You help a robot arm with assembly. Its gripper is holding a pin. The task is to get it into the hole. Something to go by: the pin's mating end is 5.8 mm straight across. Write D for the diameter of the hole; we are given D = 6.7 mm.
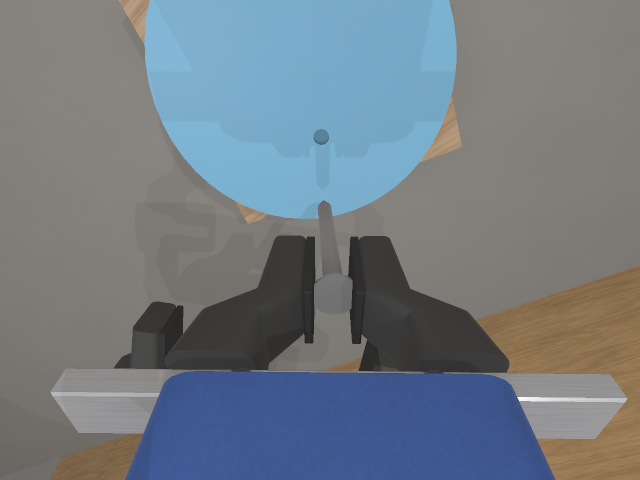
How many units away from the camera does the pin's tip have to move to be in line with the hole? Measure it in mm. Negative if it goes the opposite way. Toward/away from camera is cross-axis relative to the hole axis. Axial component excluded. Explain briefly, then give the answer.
Tip at (323, 201), hole at (321, 137)
Gap along the axis ≈ 8.5 mm
Pushed straight in, it lands at (323, 192)
Its miss has a component of 55.7 px away from the camera
Scale that way ≈ 2.14 px/mm
Offset = 55.7 / 2.14 = 26.0 mm
Answer: -26.0
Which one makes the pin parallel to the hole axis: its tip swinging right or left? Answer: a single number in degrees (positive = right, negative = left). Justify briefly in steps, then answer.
Tip at (323, 201)
50 mm back along its center line: (329, 254)
If it were straight, that would be at (323, 268)
The difference has a component of 5.9 px right
At about 3.06 px/mm, that's 5.9 / 3.06 = 1.9 mm
Its back end leans asin(1.9 / 50) = 2° that way, so its tip points left
Answer: 2
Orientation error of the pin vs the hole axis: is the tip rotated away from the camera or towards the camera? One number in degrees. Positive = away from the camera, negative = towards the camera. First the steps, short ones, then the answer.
If it were straight, the pin would be seen about 26° from end-on
It's seen about 20° from end-on
Its back end leans 26 - 20 = 6° towards the camera, so its tip points away from the camera
Answer: 6
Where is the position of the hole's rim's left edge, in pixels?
(313, 137)
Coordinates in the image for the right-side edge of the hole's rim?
(329, 137)
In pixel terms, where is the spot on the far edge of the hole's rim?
(321, 144)
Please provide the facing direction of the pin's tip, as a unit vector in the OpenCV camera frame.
[-0.03, -0.44, 0.90]
